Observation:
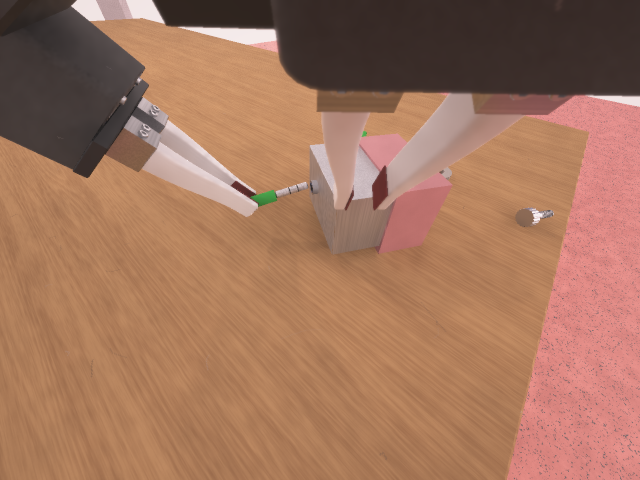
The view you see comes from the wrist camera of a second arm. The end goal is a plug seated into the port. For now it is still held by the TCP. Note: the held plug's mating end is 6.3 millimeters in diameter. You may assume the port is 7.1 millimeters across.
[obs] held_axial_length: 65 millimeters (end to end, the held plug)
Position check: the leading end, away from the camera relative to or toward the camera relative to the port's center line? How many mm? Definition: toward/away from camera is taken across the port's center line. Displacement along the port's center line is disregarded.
Unclear from this view: somewhere between 7 mm toward and 13 mm away. A closer look or another angle would help.
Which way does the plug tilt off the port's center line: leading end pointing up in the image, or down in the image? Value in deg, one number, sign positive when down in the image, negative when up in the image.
-10
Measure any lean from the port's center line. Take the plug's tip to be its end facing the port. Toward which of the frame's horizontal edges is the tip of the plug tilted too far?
Toward the top edge
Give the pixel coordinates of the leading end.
(307, 185)
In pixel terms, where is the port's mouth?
(311, 187)
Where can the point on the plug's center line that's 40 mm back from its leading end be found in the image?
(264, 198)
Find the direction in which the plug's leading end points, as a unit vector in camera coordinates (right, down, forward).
[0.94, -0.33, 0.12]
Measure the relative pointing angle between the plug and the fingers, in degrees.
59°
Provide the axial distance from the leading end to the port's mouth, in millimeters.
3 mm
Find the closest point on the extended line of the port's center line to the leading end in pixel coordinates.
(308, 187)
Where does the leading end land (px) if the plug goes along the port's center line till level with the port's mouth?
(310, 184)
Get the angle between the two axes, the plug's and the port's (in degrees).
10°
